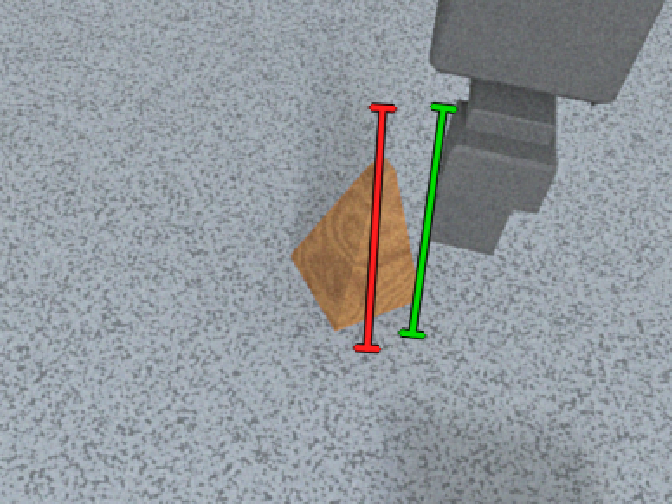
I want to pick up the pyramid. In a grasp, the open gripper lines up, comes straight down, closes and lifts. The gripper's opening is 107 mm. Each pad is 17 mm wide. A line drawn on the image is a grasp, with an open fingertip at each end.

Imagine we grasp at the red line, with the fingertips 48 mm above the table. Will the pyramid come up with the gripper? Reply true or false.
true
